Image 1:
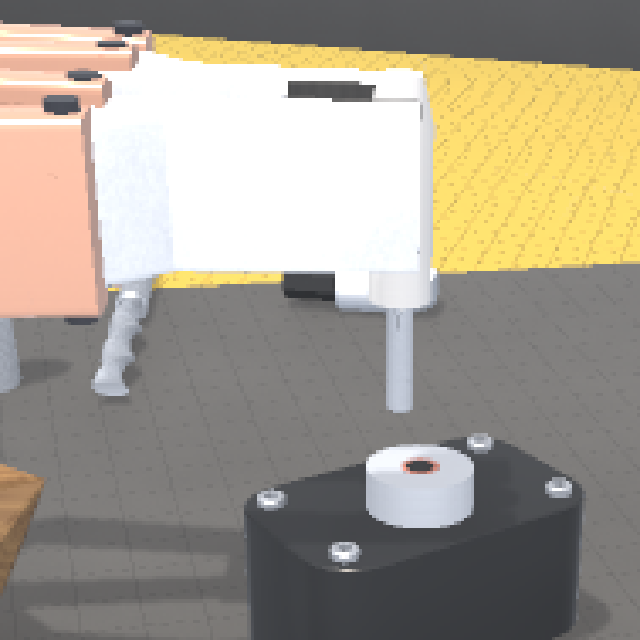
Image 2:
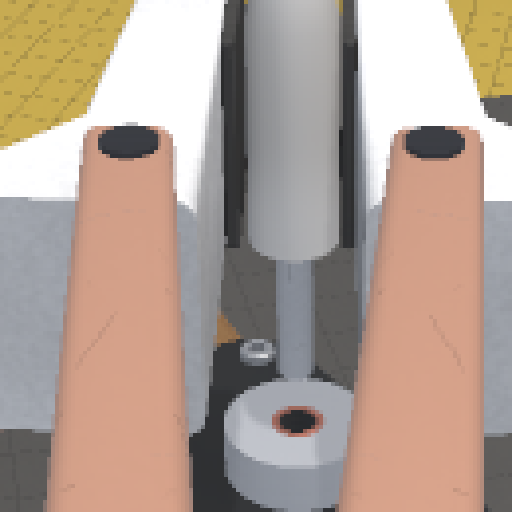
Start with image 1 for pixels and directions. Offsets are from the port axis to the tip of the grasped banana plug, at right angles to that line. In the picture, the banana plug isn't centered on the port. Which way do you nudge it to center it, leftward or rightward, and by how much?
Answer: Rightward, 3.3 mm
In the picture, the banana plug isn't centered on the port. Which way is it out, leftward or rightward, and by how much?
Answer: Leftward, 3.3 mm
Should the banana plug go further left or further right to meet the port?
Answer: right
